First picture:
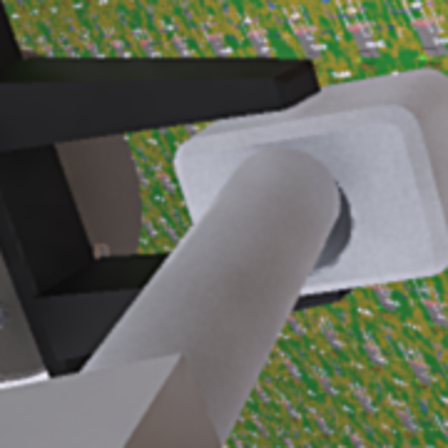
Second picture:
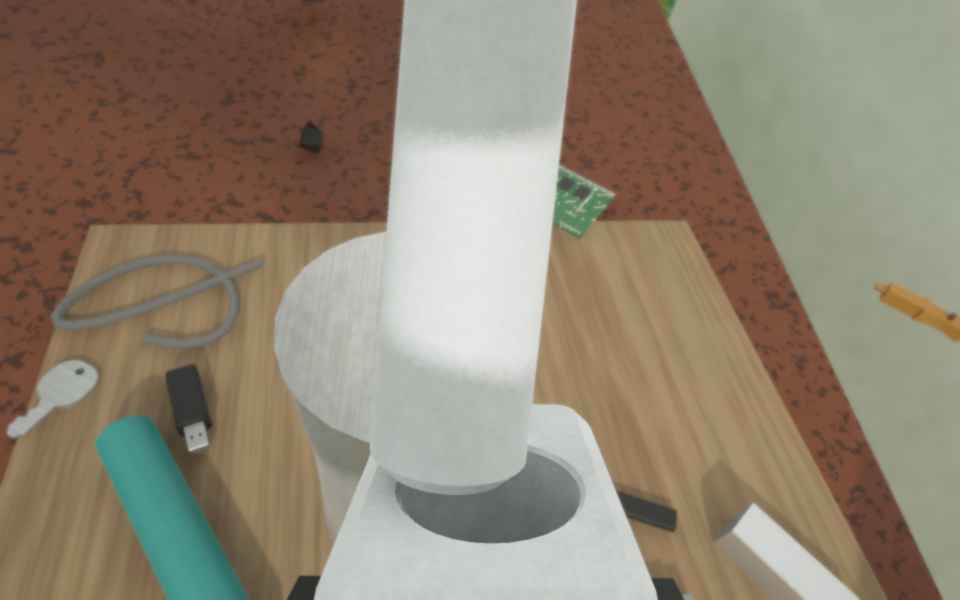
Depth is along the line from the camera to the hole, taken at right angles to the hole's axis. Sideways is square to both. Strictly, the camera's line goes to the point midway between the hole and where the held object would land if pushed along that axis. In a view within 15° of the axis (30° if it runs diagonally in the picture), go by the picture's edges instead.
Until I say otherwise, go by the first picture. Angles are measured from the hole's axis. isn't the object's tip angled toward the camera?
no

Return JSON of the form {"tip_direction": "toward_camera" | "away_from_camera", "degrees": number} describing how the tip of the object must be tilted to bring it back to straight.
{"tip_direction": "toward_camera", "degrees": 2}

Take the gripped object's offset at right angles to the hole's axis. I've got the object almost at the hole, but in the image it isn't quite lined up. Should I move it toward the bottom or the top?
bottom

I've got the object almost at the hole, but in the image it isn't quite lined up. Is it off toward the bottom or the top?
top

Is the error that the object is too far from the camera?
No

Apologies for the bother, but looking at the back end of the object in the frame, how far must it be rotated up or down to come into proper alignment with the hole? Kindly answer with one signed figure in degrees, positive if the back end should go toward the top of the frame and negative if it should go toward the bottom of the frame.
+8°

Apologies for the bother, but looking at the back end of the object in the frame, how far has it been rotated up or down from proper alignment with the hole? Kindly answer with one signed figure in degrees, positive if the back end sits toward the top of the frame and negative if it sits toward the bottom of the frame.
-8°
